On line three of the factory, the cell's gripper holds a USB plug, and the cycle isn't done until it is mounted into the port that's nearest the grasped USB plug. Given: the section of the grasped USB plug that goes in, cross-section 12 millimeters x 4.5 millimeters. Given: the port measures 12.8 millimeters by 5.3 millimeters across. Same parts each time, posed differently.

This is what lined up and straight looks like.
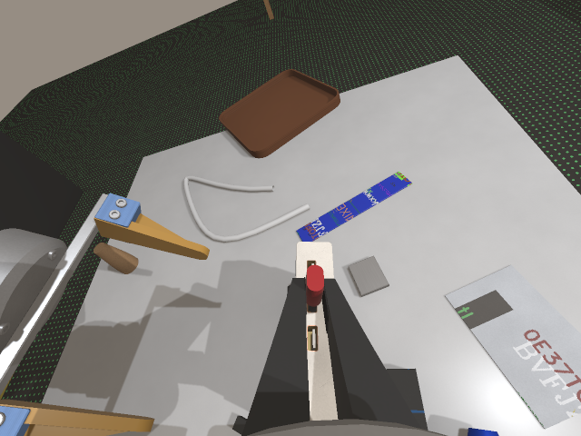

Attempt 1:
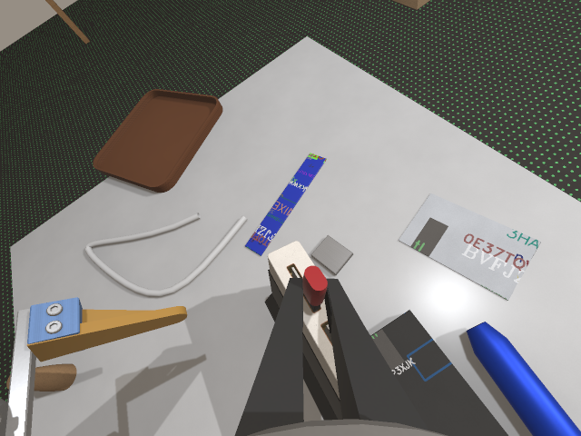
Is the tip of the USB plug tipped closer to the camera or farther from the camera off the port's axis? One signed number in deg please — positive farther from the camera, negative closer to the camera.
0.0

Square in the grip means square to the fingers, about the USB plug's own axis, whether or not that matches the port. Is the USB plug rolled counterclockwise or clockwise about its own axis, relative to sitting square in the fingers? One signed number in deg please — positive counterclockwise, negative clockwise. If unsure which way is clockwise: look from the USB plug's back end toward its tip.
30.3

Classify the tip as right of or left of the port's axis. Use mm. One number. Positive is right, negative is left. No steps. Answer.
-0.2

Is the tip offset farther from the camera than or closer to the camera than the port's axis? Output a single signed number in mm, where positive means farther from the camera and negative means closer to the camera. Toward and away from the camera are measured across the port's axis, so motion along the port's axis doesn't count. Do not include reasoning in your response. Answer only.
0.1
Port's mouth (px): (311, 301)

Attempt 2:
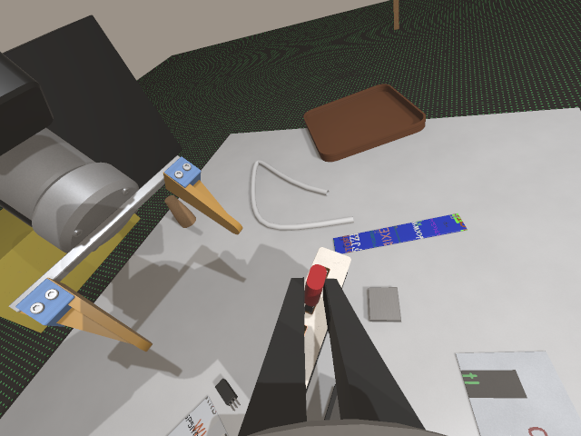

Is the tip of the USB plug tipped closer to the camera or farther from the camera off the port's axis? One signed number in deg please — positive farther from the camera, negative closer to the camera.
-1.6

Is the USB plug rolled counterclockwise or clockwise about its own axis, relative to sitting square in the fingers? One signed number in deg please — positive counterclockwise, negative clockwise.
-16.5

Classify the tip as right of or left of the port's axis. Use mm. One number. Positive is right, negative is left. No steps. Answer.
-0.9

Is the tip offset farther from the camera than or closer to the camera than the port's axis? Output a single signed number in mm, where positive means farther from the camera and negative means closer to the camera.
-2.9
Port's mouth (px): (311, 303)

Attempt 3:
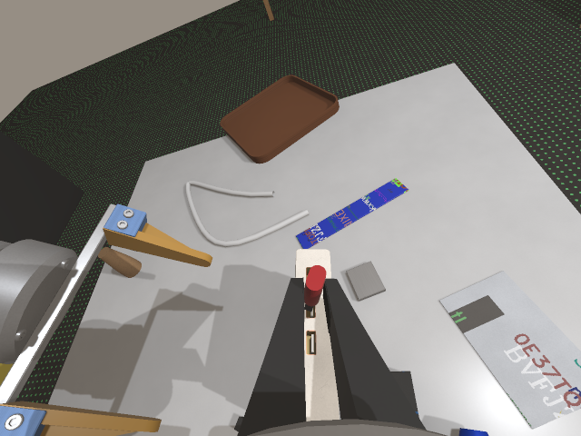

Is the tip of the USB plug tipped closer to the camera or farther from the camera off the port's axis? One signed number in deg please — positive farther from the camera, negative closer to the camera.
-0.5

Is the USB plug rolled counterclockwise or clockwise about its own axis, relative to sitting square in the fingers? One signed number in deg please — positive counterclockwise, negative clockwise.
-19.1

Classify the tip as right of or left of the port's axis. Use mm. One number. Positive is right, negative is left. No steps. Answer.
-0.2

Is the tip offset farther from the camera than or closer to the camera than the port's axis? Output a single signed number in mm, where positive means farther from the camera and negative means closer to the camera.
0.3
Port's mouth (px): (310, 307)

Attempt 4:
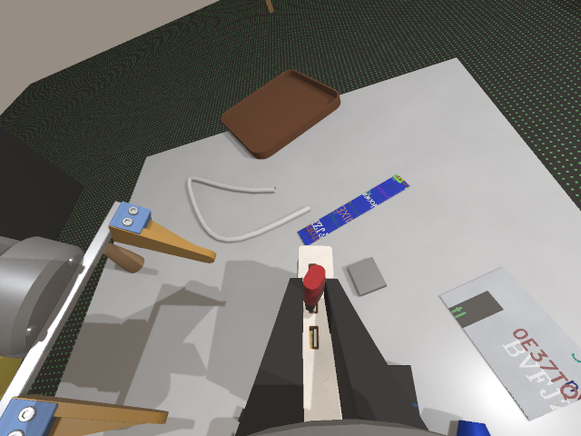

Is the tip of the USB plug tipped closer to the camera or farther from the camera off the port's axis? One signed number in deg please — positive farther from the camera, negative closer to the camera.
-2.5

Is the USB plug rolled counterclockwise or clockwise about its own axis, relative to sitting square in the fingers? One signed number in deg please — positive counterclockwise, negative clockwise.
-28.5

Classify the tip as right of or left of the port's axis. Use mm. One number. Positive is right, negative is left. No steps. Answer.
-0.1

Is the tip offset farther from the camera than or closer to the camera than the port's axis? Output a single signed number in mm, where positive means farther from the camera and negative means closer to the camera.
-3.3
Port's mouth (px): (313, 302)
